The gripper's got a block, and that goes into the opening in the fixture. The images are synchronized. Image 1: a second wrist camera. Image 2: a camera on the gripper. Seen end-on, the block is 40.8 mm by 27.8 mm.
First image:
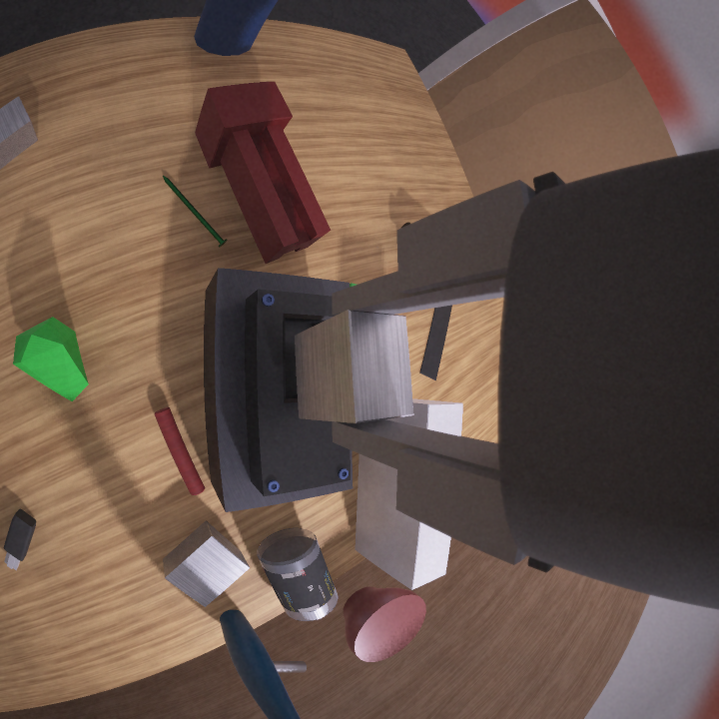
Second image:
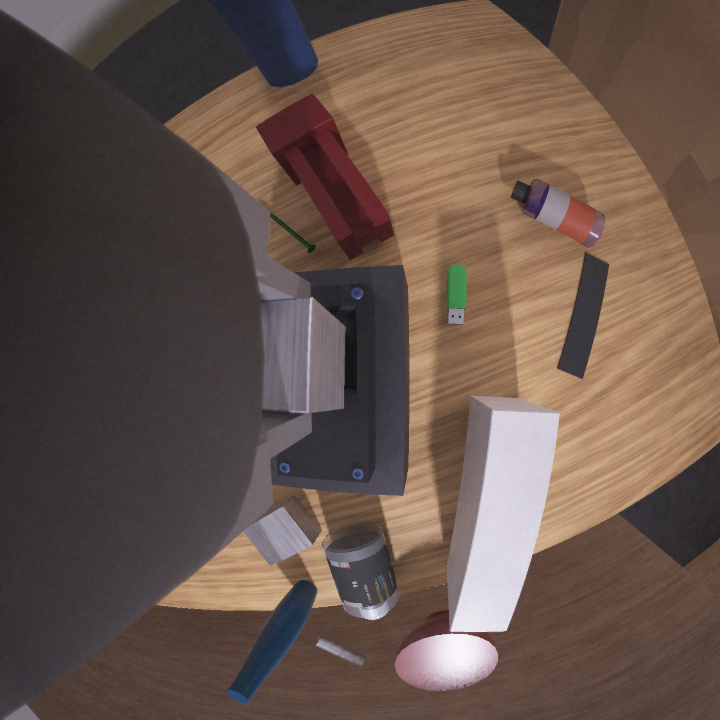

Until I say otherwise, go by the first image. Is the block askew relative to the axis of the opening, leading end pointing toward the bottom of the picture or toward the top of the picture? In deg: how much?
5° down
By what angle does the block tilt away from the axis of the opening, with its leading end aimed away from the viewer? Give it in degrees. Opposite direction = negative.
0
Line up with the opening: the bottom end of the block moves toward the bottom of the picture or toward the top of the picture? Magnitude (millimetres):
9.6 mm up
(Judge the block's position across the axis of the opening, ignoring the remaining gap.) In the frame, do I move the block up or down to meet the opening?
up
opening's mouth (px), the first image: [312, 358]
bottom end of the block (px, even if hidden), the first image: [321, 376]
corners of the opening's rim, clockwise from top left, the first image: [286, 317], [335, 320], [336, 396], [287, 399]
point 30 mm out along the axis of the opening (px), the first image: [339, 355]
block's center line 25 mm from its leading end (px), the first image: [346, 371]
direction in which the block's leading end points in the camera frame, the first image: [-0.55, 0.12, 0.83]
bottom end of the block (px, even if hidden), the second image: [318, 367]
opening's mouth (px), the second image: [326, 349]
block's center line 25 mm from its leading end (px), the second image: [300, 362]
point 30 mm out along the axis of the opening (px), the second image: [306, 346]
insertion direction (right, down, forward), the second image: [0.19, 0.02, 0.98]
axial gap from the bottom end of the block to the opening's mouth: 11.6 mm
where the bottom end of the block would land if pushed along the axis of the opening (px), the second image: [324, 367]
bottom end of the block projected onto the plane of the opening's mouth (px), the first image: [311, 375]
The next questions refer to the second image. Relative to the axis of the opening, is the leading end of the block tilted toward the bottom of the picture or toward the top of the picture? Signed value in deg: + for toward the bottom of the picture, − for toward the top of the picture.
+5
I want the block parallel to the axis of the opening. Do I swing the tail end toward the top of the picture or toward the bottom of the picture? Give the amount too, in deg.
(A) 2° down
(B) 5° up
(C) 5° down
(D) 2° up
C
